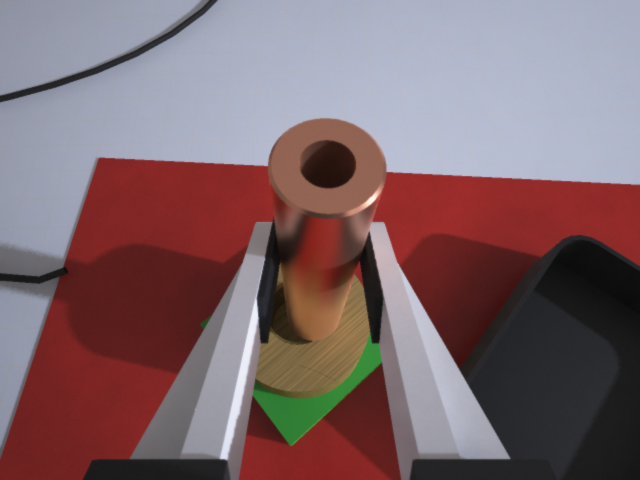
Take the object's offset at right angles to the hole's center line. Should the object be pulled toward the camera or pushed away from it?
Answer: pushed
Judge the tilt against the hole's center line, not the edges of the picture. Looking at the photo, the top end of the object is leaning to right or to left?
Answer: right
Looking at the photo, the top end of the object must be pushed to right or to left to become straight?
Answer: left
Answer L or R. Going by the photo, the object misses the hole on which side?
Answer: R
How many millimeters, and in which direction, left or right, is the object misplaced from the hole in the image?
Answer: 6.3 mm, right
